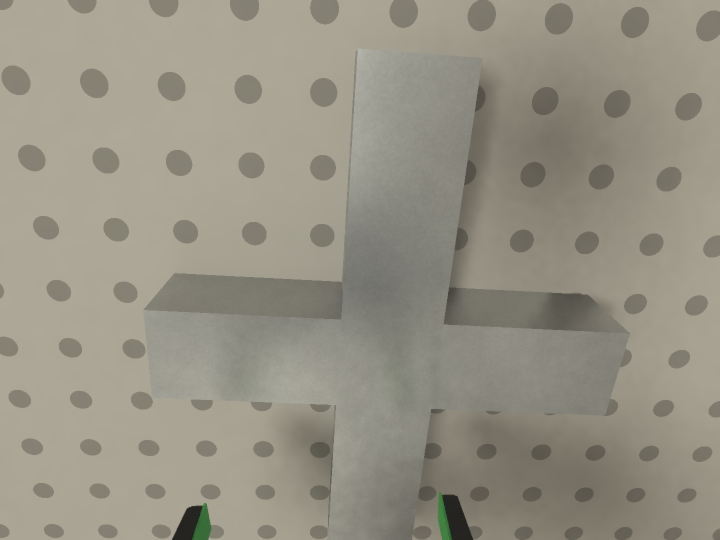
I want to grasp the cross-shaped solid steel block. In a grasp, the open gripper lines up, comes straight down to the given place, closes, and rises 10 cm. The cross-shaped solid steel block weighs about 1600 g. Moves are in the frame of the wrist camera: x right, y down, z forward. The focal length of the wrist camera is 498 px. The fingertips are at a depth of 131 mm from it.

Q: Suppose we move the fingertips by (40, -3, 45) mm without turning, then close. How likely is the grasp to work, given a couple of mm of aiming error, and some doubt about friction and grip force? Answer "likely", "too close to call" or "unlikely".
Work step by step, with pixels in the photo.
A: Open fingertips: (361, 444) and (530, 437)
Their height above the table: 7 mm
Way in: a finger hits the cross-shaped solid steel block at (362, 473).
Answer: unlikely

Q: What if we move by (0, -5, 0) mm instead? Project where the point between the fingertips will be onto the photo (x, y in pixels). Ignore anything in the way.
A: (324, 492)
